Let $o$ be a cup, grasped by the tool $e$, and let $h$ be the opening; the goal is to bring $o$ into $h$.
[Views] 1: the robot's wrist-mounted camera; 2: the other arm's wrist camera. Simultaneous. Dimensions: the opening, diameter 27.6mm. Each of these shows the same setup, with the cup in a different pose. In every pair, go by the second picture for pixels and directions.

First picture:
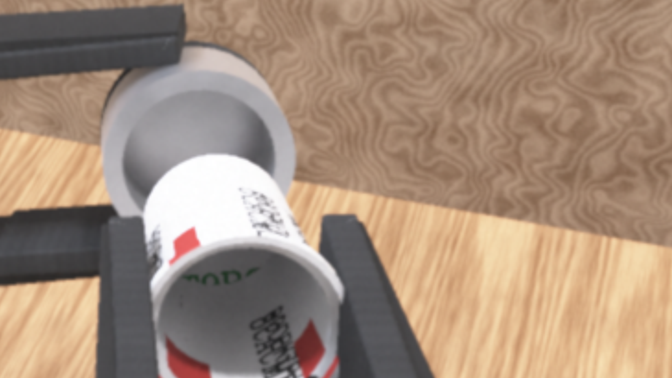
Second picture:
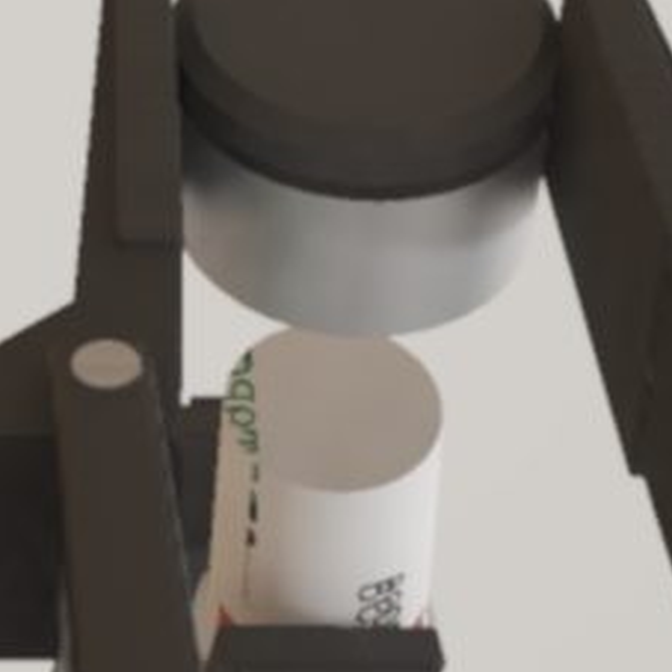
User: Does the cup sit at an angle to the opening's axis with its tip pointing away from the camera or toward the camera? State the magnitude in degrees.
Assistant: 0°
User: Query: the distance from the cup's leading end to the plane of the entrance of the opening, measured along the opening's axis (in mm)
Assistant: 30 mm

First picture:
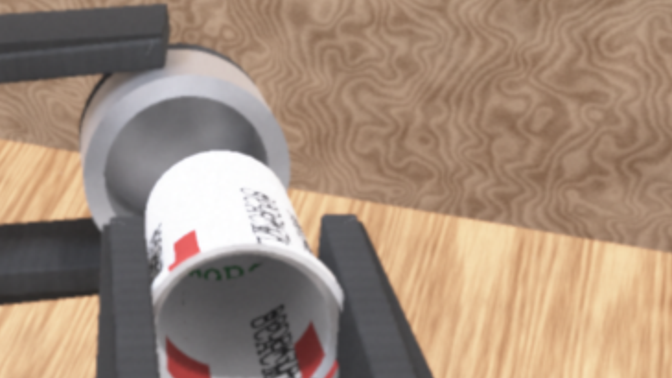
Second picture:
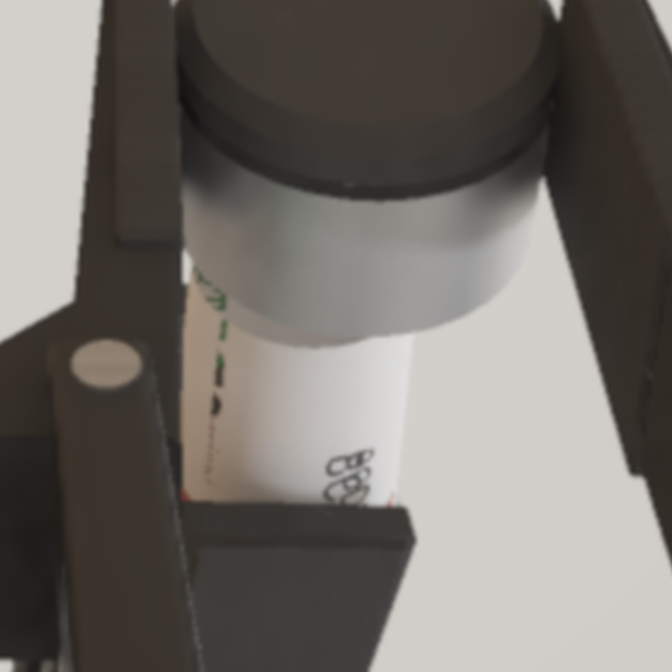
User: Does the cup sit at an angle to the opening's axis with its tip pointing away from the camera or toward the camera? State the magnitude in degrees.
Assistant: away, 3°
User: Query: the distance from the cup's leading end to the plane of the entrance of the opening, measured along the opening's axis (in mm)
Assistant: 12 mm

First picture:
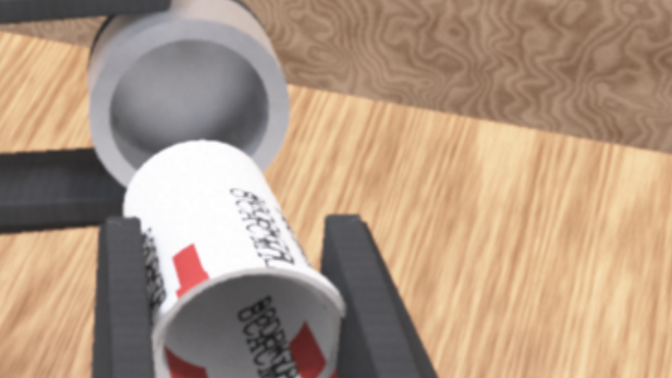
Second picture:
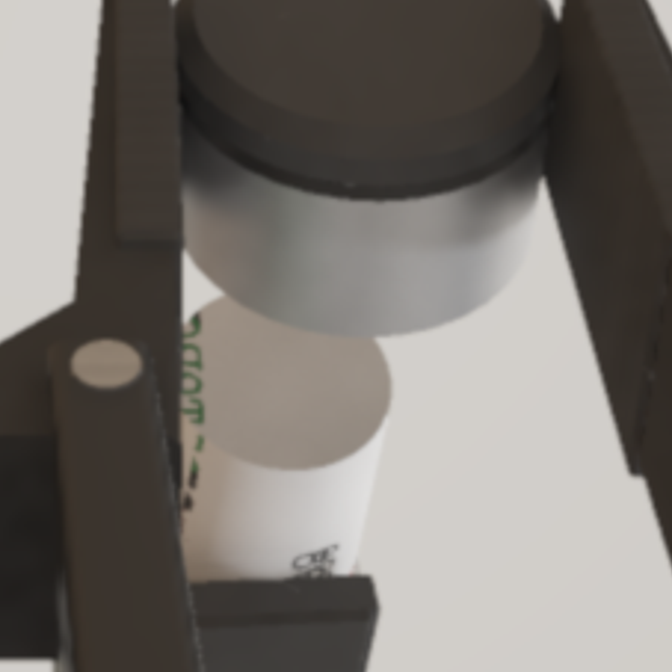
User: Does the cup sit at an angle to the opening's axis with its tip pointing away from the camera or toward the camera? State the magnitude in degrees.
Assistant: toward, 5°
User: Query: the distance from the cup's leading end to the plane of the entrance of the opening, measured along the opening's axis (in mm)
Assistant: 24 mm

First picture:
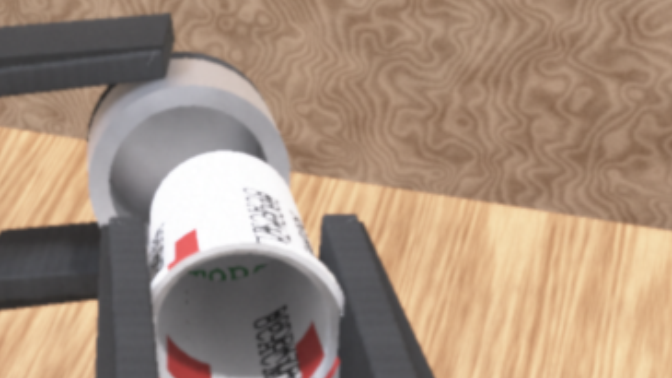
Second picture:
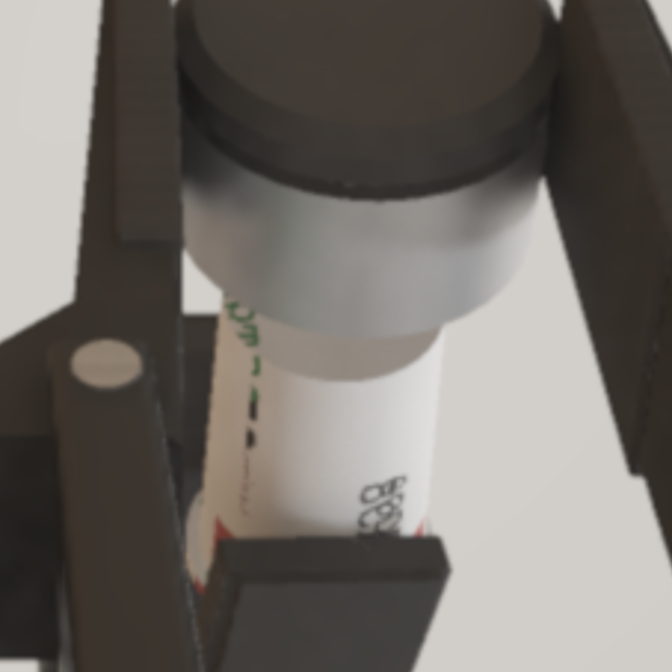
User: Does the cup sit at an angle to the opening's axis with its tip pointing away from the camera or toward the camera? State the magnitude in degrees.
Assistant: away, 2°
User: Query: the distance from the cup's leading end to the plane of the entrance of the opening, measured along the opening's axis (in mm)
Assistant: 18 mm

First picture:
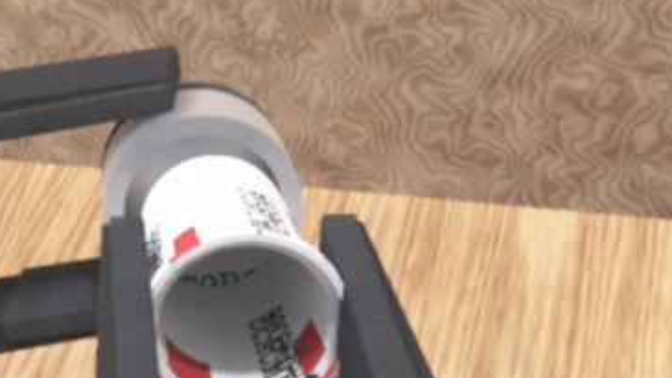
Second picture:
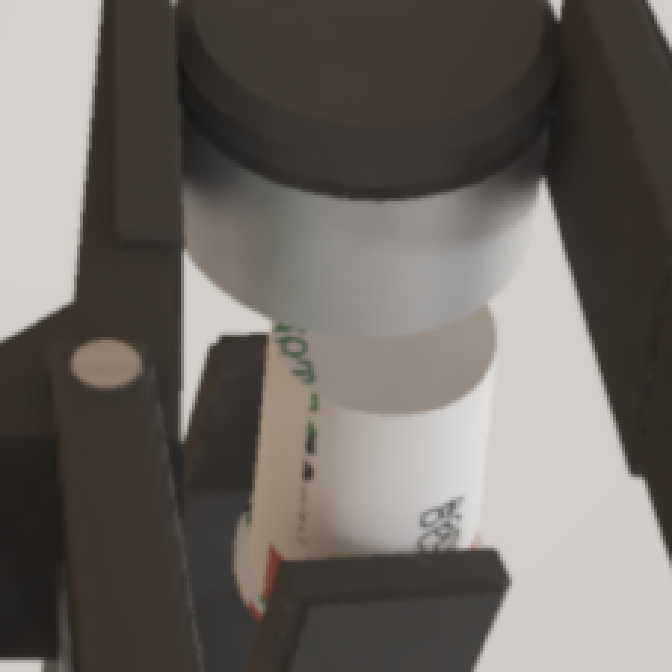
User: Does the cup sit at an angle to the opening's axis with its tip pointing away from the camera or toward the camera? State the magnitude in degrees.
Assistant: toward, 1°
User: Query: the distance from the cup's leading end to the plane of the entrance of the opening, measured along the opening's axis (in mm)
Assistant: 19 mm

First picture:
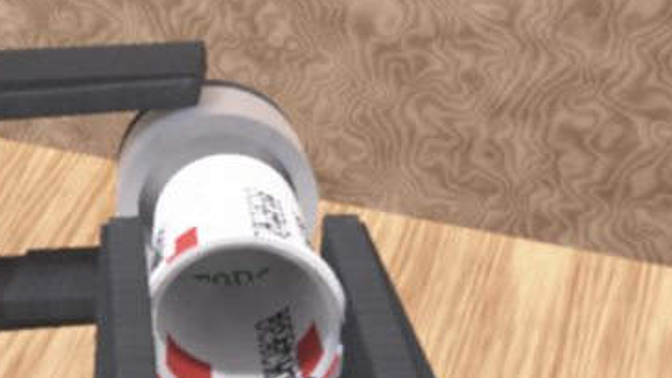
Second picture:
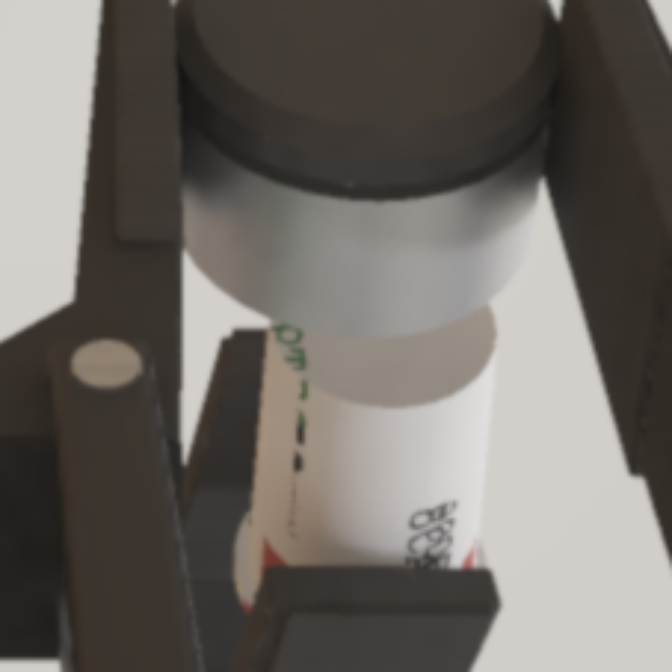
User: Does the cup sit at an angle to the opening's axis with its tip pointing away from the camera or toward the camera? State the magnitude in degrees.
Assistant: away, 2°
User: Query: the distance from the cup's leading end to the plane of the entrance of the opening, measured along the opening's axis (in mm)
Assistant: 18 mm
